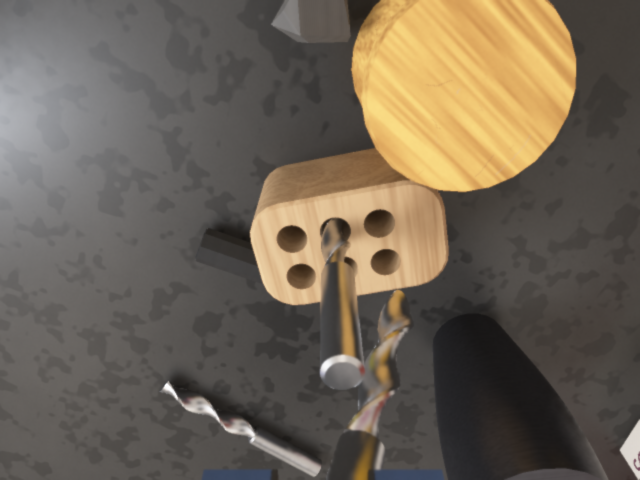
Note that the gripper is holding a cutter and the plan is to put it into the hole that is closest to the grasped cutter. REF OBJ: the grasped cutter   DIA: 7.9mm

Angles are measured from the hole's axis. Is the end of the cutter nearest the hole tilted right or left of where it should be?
right
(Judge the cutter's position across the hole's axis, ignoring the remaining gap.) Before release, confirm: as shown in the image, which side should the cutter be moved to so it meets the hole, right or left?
Left
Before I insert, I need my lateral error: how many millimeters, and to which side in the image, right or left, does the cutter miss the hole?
1.5 mm, right
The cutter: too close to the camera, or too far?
Too close
